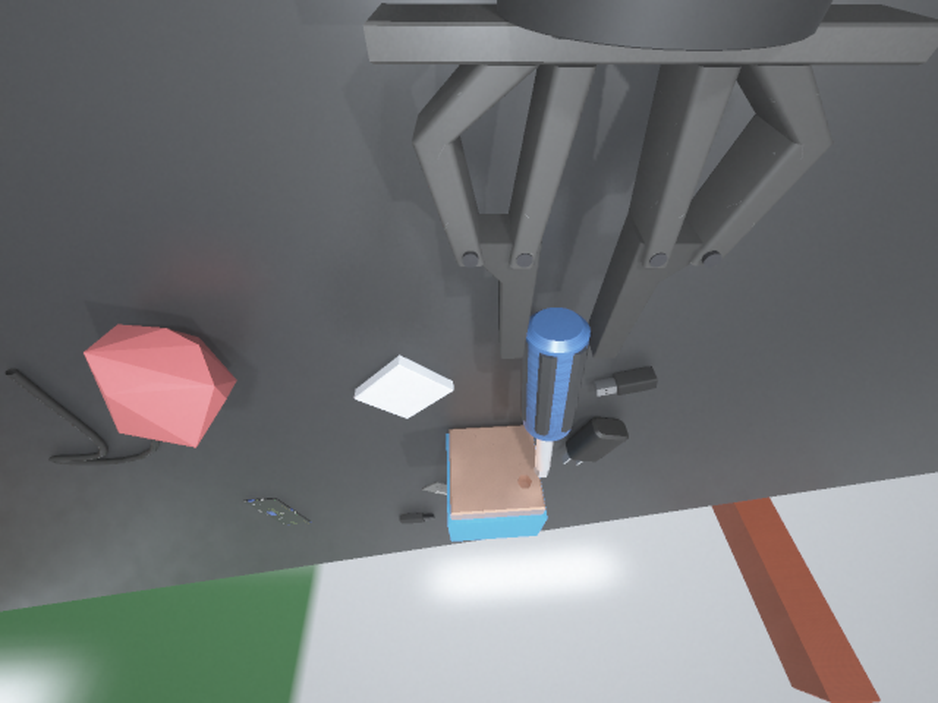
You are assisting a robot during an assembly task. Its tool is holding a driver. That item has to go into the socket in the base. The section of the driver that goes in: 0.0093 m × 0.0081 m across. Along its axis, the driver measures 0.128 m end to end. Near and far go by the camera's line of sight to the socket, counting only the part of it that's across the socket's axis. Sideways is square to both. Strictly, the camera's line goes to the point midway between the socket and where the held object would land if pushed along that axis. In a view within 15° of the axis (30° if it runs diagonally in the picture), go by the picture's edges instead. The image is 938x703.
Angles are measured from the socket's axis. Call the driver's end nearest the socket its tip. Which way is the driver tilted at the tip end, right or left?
Right

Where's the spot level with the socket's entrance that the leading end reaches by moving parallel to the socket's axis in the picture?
[539, 477]

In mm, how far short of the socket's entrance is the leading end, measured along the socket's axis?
Can't tell exactly at this size: roughly 5 to 32 mm. A closer look would help.

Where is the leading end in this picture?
[541, 471]

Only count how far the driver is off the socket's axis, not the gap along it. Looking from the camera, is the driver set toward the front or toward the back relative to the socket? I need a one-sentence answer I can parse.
It is set toward the back.

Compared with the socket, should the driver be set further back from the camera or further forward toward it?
Further forward

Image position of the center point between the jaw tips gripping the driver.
[555, 343]

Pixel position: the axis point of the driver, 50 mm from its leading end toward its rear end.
[546, 430]

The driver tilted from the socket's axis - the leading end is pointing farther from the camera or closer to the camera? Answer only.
closer

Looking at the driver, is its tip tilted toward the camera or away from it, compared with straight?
toward

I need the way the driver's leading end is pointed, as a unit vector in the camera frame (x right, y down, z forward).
[0.08, 0.68, 0.73]

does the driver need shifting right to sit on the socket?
no

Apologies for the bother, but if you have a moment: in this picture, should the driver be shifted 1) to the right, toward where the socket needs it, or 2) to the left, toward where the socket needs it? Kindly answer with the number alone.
2
